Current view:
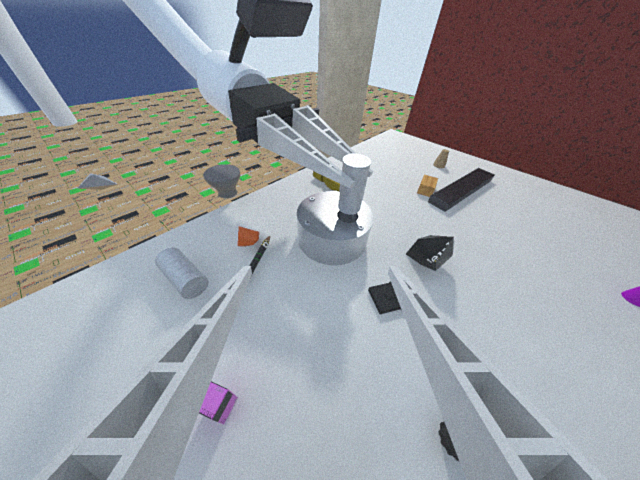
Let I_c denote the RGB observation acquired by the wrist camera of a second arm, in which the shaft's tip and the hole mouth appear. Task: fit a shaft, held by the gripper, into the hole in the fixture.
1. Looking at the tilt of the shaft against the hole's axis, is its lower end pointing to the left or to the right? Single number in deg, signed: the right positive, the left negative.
0
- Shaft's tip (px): (349, 207)
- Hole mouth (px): (347, 215)
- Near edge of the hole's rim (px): (346, 222)
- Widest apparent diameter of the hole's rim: 23 px
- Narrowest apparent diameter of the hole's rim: 14 px
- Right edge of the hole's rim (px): (359, 217)
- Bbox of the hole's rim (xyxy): [336, 208, 359, 222]
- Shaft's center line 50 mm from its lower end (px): (356, 164)
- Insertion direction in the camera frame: [-0.04, 0.70, 0.72]
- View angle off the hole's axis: 51°
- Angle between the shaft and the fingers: 81°
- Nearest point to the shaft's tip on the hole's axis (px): (349, 207)
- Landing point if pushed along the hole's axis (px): (347, 215)
